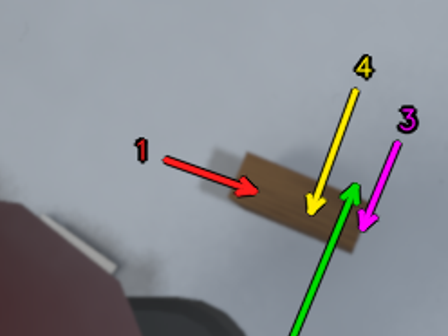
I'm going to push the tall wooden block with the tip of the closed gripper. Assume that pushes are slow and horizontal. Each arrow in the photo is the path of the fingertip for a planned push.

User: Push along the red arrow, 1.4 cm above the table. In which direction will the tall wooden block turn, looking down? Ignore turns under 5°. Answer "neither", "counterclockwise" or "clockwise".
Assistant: neither

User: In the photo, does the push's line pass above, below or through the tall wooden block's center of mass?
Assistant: Through it

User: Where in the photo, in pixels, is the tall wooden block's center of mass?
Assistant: (303, 206)

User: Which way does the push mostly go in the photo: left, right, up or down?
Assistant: right

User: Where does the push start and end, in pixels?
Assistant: From (166, 159) to (253, 191)
